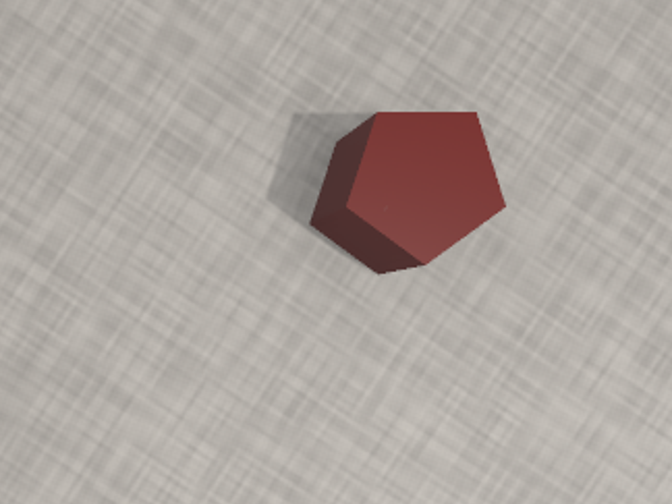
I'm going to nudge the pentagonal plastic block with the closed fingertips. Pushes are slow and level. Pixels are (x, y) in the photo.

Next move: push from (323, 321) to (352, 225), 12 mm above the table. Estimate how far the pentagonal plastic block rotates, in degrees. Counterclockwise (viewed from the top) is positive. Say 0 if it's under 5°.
-17

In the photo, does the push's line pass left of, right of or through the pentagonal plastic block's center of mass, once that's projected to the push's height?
Left of it

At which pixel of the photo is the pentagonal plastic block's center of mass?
(400, 191)
